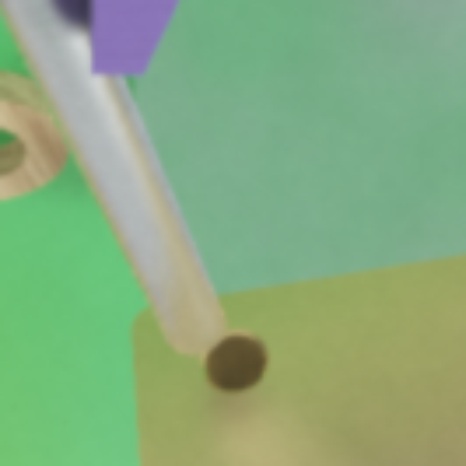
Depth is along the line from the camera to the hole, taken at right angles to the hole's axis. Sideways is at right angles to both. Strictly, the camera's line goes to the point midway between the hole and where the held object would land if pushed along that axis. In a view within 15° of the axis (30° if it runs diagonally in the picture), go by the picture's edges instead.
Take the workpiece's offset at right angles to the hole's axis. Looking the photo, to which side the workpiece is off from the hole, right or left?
Left
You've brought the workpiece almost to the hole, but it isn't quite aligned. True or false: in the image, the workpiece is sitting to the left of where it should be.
True
